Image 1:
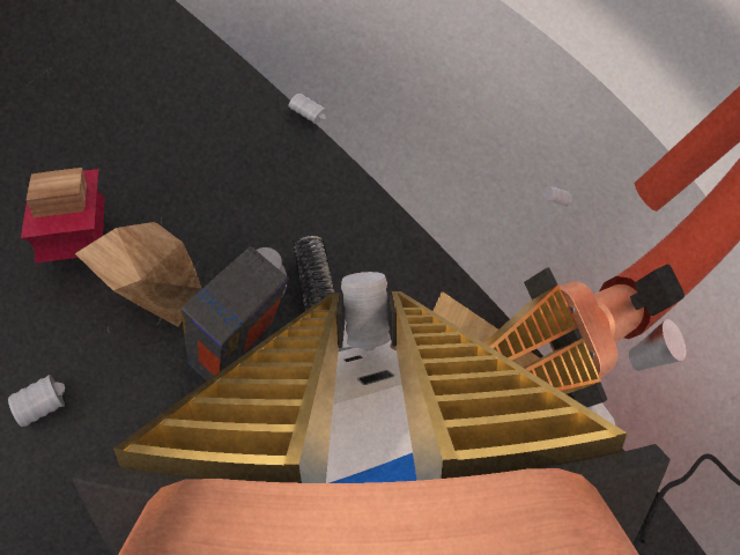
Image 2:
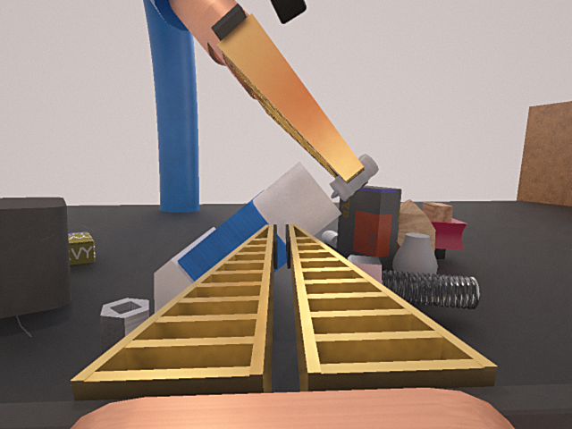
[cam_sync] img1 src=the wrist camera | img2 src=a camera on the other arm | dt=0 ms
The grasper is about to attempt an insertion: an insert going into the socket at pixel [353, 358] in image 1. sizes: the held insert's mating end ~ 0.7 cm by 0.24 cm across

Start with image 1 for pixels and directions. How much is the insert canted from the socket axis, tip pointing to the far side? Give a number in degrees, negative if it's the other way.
4.5

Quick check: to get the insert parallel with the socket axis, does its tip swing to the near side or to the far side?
near side

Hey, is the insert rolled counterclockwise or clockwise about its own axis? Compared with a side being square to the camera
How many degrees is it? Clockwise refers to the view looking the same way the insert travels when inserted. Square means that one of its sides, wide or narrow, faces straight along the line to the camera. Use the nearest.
Can't tell exactly from this view: probably between 7.0° clockwise and 27.0° counterclockwise. I'd look again from closer, or from another side.

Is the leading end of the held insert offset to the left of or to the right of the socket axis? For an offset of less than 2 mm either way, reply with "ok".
right

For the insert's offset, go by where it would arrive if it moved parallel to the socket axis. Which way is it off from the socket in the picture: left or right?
Right

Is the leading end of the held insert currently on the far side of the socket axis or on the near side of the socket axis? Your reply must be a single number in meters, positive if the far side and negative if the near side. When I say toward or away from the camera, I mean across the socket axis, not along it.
0.0048

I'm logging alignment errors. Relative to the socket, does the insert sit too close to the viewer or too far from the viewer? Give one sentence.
It sits too far from the viewer.

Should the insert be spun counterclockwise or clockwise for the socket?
Counterclockwise

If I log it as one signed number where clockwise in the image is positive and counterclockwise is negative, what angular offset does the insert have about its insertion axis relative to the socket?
22.1°

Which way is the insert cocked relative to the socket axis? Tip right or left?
right

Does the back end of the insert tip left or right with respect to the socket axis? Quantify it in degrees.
left, 2.9°
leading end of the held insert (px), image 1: [369, 350]
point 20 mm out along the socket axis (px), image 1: [351, 313]
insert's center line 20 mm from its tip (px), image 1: [366, 307]
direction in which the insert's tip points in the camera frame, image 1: [0.07, 0.94, 0.33]
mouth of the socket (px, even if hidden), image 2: [327, 196]
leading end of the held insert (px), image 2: [331, 197]
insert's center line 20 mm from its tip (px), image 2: [355, 176]
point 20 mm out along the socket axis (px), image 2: [351, 177]
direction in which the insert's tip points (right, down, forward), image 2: [-0.74, 0.67, 0.04]
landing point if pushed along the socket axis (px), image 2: [329, 199]
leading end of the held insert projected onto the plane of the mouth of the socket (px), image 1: [369, 353]
